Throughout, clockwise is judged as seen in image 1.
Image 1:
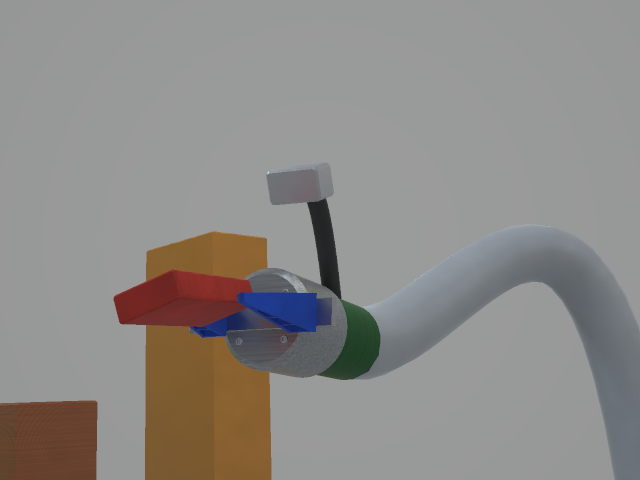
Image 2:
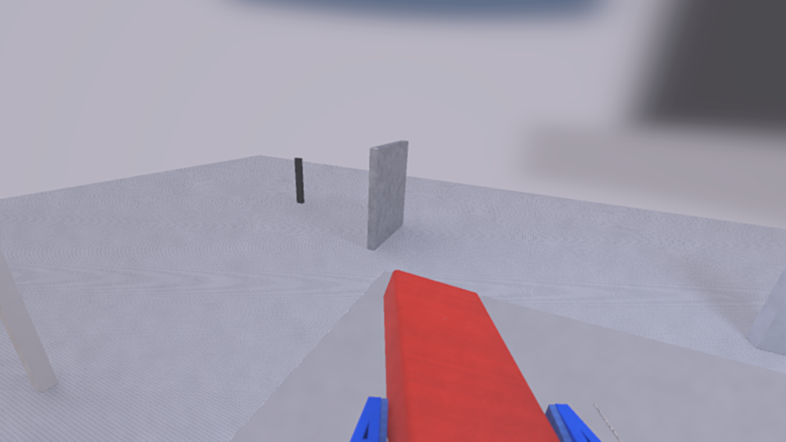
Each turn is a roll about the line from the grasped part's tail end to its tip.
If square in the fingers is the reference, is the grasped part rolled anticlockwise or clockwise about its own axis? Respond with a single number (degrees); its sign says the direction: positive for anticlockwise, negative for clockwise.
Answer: 17

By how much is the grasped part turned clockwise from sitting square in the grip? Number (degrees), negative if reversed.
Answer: -17
